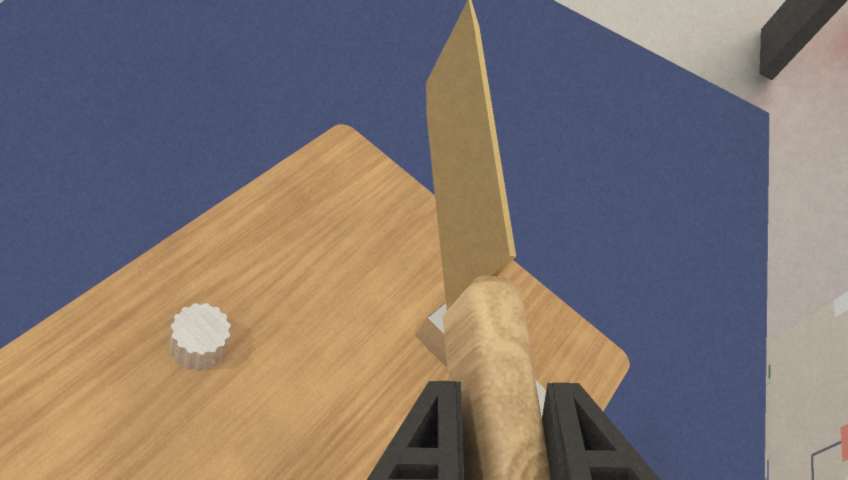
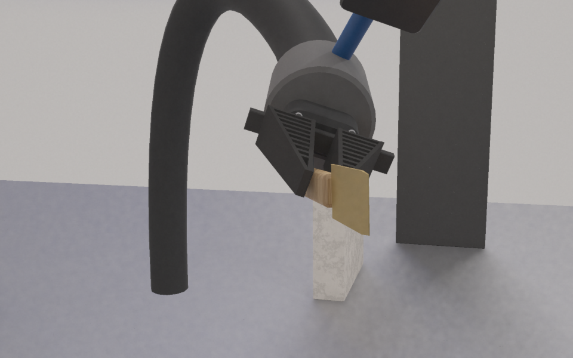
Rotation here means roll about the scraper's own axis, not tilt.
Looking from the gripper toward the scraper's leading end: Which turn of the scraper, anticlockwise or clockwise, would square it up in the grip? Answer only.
Anticlockwise
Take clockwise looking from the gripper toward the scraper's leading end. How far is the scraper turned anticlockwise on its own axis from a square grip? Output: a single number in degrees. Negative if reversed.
-19
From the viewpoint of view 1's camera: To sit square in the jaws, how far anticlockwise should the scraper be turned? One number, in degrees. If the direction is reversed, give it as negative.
19
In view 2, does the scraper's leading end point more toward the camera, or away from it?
Toward
